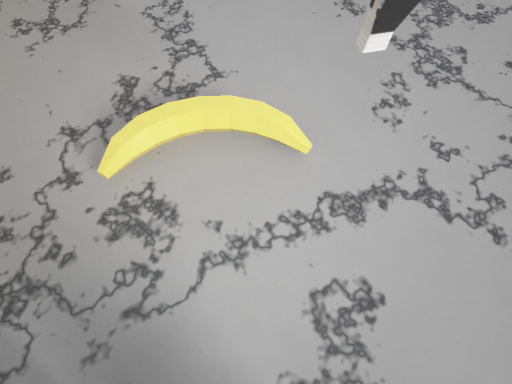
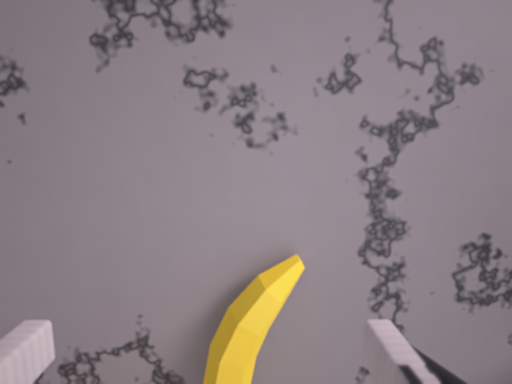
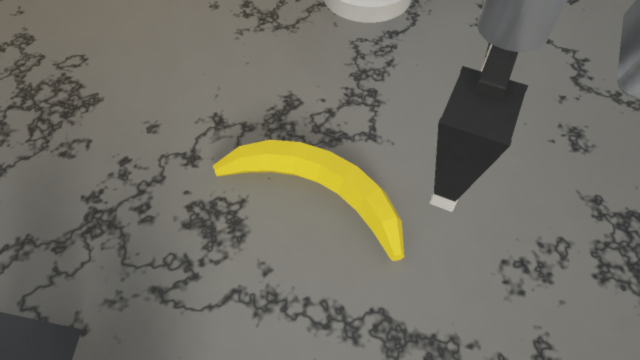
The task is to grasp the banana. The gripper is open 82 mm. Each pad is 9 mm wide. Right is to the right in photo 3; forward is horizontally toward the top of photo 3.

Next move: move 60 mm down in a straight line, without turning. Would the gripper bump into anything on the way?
No.
